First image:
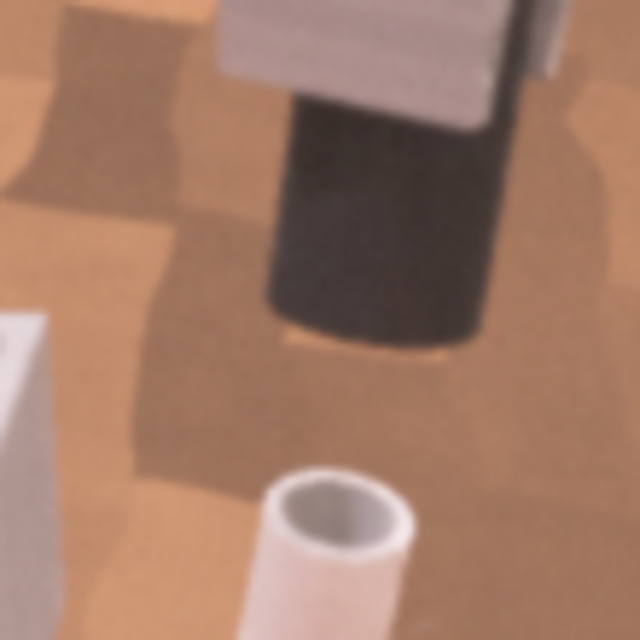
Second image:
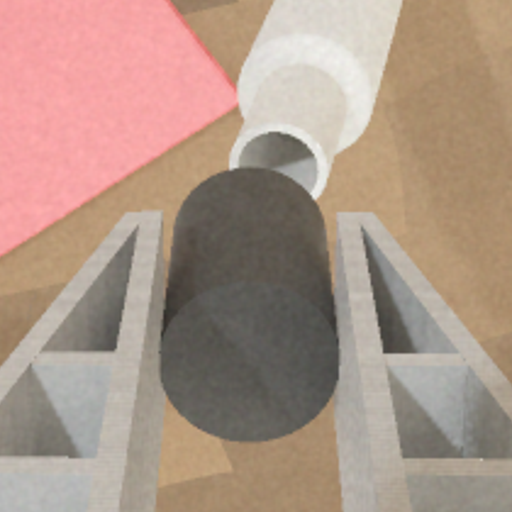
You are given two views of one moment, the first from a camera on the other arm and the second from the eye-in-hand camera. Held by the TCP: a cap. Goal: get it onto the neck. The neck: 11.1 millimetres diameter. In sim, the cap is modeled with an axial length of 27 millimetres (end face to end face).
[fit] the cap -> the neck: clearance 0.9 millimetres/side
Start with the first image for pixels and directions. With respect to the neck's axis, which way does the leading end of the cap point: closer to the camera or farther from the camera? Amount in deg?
11 degrees closer

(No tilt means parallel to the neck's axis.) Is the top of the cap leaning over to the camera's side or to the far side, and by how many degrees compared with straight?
To the far side, 11 degrees.

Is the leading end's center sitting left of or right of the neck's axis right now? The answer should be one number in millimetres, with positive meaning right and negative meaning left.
-0.7

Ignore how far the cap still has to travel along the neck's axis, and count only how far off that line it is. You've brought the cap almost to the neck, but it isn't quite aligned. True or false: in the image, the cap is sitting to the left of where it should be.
True

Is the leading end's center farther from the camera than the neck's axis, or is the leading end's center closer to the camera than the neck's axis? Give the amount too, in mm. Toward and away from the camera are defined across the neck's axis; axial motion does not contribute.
0.1 mm farther
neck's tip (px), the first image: (339, 513)
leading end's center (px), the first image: (373, 314)
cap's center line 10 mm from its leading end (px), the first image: (394, 178)
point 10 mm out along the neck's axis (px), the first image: (364, 400)
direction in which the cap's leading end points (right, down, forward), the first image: [-0.15, 0.93, 0.34]
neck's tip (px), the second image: (278, 169)
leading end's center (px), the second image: (249, 237)
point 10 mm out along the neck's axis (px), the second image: (262, 211)
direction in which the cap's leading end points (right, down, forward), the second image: [0.00, -0.42, 0.91]
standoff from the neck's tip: 17.0 mm
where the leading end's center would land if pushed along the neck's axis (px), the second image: (277, 163)
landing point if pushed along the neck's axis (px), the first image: (330, 510)

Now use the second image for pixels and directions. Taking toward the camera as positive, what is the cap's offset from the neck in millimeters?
0.6 mm

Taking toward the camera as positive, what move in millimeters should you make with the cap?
-0.6 mm
